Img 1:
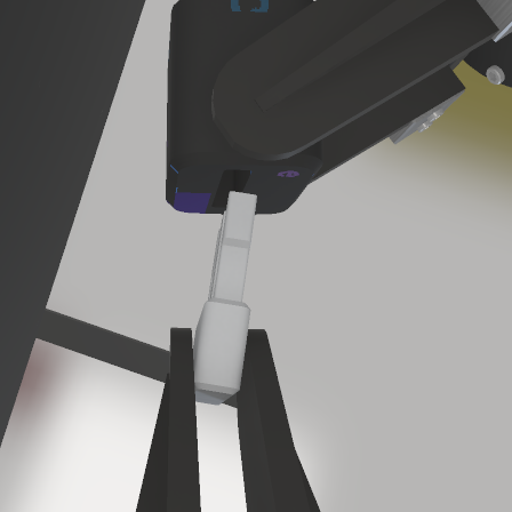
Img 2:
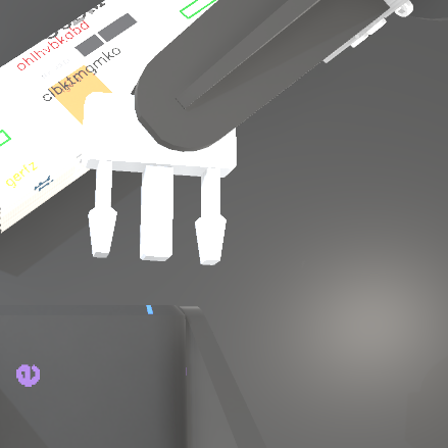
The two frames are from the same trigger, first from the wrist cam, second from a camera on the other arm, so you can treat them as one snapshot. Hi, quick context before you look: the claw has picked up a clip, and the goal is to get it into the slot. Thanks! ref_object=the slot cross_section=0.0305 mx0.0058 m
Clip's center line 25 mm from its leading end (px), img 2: x=157, y=150
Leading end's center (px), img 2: x=155, y=258
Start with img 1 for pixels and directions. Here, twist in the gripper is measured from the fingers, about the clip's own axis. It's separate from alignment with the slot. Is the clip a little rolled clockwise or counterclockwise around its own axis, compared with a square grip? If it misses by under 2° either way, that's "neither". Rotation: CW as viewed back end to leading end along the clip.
neither
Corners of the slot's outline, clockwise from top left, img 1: x=224, y=169, x=252, y=170, x=235, y=207, x=211, y=207
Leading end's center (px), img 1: x=236, y=215
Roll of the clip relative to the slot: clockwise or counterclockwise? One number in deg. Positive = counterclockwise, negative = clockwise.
1.1
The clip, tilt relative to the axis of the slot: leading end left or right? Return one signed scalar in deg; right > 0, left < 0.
8.1
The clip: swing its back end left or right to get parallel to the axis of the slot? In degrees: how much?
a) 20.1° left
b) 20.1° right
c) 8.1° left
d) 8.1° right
d
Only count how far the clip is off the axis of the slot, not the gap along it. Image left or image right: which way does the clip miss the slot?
Image right
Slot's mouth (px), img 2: x=77, y=305
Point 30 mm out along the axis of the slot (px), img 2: x=76, y=167
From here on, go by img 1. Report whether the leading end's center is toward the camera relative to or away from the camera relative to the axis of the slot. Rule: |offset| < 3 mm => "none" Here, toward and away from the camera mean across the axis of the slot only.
Toward
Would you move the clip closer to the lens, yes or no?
No
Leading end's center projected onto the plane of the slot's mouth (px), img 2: x=156, y=305
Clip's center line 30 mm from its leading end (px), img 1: x=214, y=363
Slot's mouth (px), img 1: x=230, y=190
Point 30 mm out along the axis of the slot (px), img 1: x=230, y=323
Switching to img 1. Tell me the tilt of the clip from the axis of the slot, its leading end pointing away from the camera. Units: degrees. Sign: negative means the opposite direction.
4.6
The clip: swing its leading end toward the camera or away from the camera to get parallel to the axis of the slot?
Toward
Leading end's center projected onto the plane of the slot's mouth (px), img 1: x=236, y=167
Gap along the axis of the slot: 10.0 mm
